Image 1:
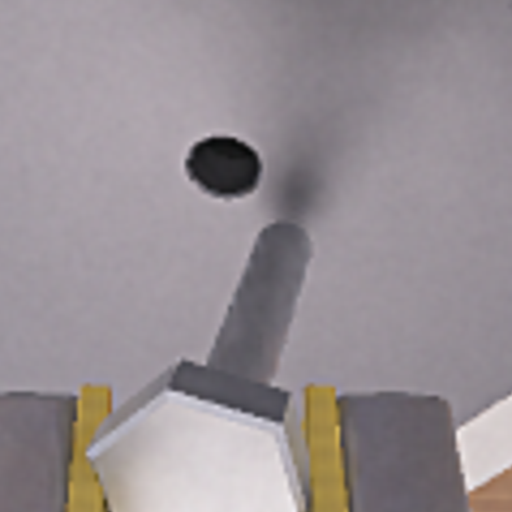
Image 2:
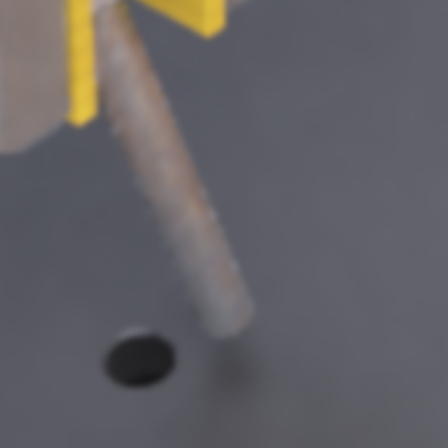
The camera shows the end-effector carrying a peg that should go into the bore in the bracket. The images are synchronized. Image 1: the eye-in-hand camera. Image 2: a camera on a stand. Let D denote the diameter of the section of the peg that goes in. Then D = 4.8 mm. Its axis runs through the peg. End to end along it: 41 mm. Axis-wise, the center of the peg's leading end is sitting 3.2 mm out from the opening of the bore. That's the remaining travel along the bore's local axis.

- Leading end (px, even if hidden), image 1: (284, 246)
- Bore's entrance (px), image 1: (224, 167)
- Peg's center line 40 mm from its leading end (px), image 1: (199, 481)
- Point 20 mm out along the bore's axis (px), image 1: (182, 316)
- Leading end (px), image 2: (228, 321)
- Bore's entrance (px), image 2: (140, 358)
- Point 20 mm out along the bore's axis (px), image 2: (107, 199)
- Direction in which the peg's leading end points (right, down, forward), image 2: [0.25, 0.77, 0.59]
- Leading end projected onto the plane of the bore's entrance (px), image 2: (231, 345)
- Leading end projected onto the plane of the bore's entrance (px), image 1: (288, 224)

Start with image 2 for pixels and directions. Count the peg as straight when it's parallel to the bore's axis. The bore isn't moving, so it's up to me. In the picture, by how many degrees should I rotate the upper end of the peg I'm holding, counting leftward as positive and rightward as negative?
-11°

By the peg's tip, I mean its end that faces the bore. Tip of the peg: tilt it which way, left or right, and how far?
11° to the left

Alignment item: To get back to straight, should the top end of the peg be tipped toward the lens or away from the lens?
The top end should be tipped 11° toward the lens.

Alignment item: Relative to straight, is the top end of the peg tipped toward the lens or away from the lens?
The top end is tipped 11° away from the lens.

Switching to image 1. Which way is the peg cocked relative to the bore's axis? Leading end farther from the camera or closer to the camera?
Farther

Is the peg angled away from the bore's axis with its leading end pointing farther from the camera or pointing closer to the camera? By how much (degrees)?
Farther, 15 deg

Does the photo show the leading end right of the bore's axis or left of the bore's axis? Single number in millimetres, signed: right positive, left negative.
6.4
